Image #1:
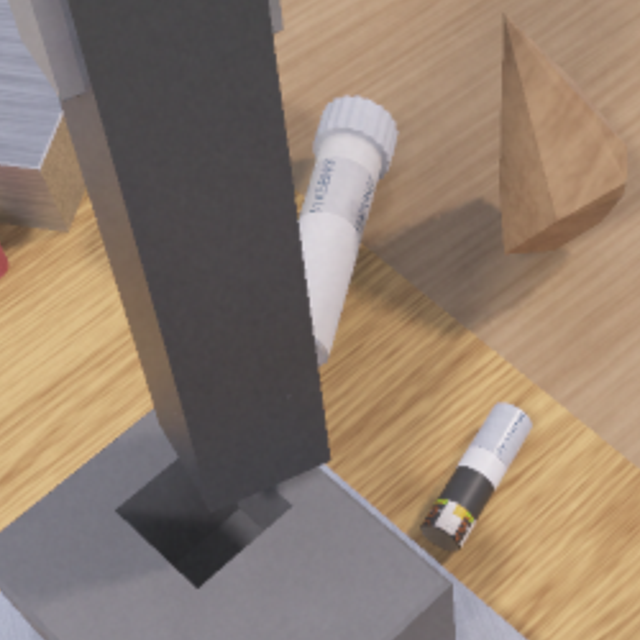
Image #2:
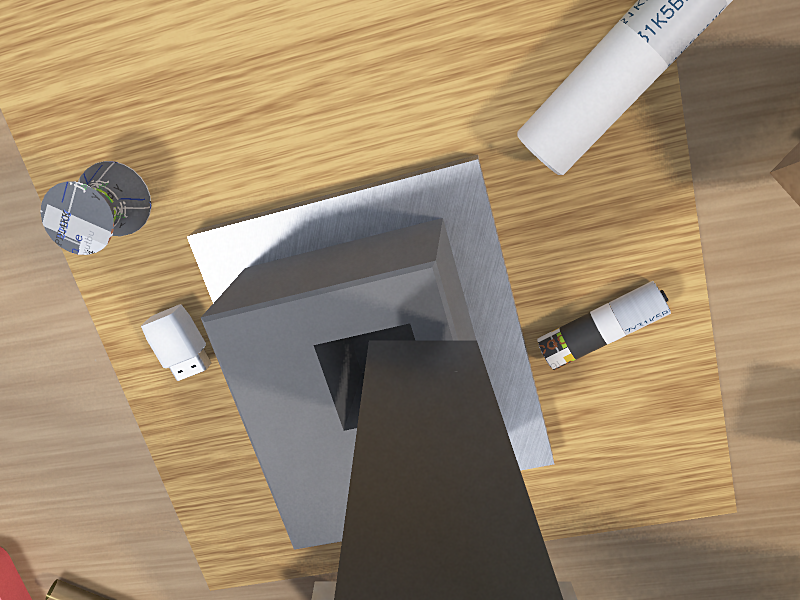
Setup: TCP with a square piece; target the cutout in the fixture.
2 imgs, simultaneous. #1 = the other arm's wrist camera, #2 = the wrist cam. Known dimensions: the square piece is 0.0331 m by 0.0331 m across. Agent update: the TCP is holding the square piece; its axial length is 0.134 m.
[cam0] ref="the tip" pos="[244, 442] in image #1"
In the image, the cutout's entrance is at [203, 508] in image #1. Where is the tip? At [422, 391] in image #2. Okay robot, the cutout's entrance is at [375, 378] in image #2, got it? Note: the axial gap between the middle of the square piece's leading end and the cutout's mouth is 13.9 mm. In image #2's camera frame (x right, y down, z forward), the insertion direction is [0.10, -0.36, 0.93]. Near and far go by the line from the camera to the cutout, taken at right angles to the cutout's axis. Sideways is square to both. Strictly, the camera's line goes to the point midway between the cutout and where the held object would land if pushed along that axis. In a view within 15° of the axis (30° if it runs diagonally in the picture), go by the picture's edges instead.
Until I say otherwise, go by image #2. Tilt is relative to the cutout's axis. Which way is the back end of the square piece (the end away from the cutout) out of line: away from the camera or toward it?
Toward it
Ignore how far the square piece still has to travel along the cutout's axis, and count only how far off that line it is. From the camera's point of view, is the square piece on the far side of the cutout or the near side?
The near side
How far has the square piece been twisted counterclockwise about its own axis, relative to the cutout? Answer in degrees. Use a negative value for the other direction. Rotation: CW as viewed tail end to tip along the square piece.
-15.7
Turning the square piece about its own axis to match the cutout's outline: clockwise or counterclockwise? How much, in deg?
Counterclockwise, 15.7 deg
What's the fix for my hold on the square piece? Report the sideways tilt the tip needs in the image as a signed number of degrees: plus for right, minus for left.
4.1°
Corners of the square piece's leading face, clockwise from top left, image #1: [159, 424], [275, 377], [331, 460], [211, 513]
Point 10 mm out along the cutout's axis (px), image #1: [195, 489]
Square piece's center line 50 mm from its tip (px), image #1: [211, 296]
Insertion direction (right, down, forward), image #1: [0.01, 0.41, 0.91]
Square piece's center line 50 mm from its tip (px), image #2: [428, 463]
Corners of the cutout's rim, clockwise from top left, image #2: [313, 345], [410, 323], [437, 411], [343, 430]
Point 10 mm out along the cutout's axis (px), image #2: [371, 393]
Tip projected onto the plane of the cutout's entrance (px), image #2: [425, 371]
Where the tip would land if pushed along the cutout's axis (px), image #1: [253, 470]
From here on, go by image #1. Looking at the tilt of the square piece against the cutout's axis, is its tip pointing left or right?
Left
